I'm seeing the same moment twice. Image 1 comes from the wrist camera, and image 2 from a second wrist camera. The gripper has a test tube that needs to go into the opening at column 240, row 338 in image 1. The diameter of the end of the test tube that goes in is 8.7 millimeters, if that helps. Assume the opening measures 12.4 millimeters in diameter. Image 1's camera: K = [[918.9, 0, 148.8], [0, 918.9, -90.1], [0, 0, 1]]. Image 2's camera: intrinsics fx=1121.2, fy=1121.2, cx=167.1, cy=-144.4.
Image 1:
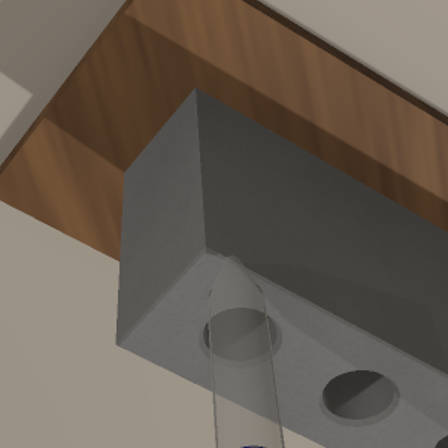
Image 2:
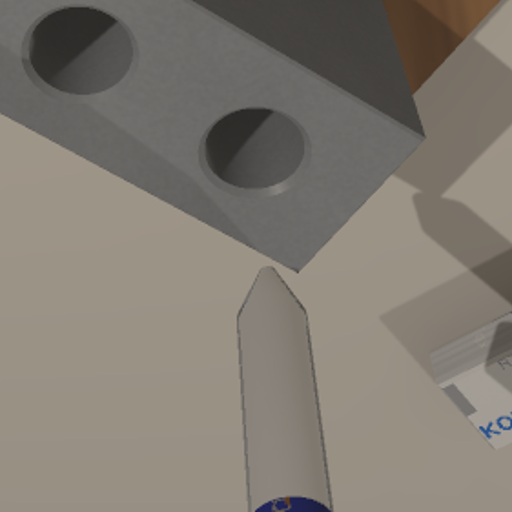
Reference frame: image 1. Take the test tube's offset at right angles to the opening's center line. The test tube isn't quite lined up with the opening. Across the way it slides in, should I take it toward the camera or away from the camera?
away
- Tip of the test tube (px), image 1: [232, 260]
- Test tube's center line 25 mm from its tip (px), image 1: [245, 402]
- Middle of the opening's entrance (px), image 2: [254, 153]
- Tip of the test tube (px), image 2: [267, 272]
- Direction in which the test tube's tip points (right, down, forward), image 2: [0.01, -0.40, 0.91]
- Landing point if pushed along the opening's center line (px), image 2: [266, 266]
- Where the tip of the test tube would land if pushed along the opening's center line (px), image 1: [231, 255]

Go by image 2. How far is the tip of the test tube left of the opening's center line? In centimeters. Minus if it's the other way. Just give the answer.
-0.01
